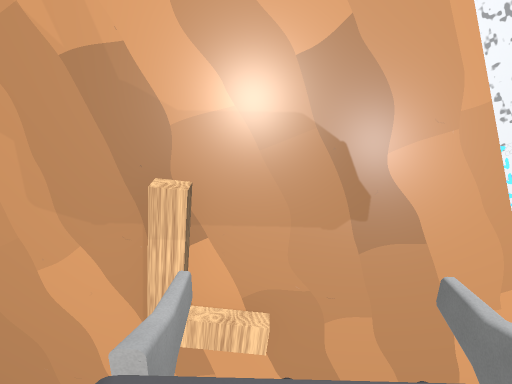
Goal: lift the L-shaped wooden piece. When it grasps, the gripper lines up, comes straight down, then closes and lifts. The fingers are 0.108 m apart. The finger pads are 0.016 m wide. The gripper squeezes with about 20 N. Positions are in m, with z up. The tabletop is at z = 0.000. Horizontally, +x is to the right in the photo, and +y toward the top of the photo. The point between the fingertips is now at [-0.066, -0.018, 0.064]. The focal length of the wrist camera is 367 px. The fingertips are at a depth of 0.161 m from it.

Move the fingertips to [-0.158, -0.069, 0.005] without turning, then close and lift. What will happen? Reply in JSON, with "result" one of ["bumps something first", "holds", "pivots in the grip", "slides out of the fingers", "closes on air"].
{"result": "holds"}
